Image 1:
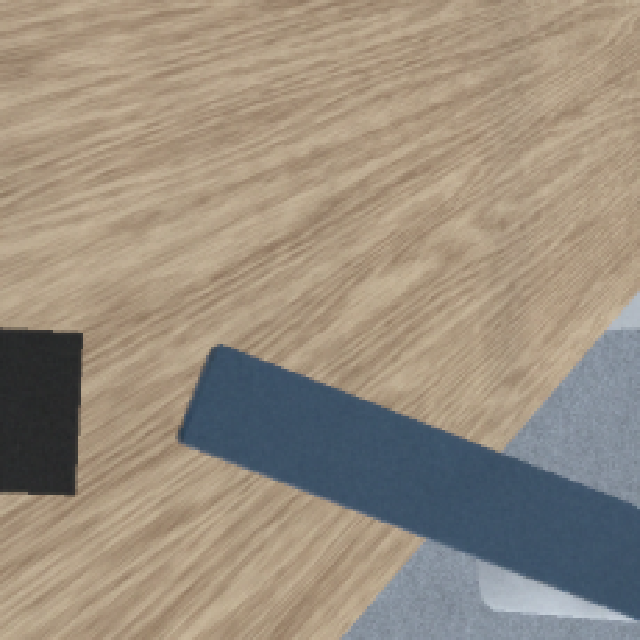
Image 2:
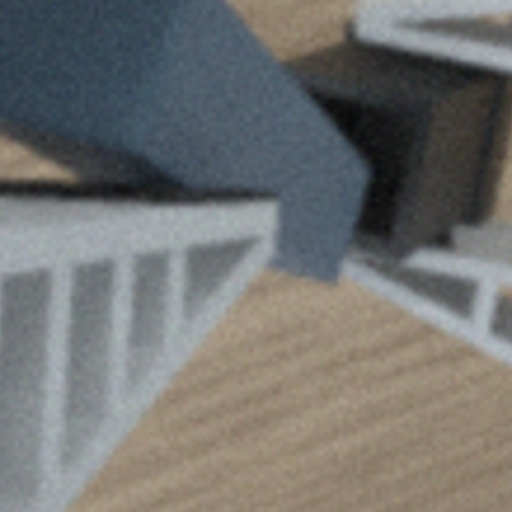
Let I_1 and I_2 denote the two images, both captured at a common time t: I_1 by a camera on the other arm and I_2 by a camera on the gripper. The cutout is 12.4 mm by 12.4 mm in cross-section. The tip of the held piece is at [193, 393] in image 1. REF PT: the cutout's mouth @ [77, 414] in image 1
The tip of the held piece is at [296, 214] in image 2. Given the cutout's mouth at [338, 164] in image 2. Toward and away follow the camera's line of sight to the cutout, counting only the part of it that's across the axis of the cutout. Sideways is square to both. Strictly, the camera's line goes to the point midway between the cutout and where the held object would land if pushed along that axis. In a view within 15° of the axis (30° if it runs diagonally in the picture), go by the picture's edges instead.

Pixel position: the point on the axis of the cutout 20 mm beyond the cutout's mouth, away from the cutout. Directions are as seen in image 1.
[264, 423]
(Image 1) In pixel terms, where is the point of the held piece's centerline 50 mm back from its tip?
[624, 560]
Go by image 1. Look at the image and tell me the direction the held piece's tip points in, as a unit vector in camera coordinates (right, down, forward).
[-0.93, -0.36, -0.04]
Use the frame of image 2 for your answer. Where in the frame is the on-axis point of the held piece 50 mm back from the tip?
[185, 124]
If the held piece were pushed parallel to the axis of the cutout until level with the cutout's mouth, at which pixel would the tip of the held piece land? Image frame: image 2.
[334, 192]
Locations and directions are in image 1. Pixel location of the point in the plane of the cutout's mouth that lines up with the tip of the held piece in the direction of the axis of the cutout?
[78, 387]
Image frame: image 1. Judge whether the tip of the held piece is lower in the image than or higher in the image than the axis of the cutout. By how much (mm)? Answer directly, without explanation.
higher, 3 mm
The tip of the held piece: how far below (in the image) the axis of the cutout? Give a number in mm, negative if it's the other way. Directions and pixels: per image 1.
-3
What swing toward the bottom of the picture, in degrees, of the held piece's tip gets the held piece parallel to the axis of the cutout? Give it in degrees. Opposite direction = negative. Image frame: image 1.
18
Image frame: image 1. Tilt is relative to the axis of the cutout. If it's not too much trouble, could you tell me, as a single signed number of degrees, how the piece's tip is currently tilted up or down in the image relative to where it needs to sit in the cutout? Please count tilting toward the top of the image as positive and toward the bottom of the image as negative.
+18°
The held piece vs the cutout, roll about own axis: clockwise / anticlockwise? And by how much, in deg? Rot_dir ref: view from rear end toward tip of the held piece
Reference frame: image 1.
0 deg
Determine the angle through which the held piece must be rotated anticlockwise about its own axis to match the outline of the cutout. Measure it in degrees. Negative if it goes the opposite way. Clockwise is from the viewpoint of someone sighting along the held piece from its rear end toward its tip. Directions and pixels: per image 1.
0
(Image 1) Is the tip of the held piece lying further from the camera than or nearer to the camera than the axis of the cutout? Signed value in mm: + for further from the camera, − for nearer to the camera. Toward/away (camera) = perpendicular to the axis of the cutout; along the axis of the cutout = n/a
0
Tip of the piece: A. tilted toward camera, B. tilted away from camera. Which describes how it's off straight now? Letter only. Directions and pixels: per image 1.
B
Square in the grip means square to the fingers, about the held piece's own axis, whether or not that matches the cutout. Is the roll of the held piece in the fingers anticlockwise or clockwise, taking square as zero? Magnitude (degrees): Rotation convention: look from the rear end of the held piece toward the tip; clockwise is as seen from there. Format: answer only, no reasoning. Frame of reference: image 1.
clockwise, 12 deg
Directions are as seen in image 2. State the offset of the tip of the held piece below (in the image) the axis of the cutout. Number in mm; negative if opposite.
2
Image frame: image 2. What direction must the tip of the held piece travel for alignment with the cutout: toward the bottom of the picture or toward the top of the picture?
up
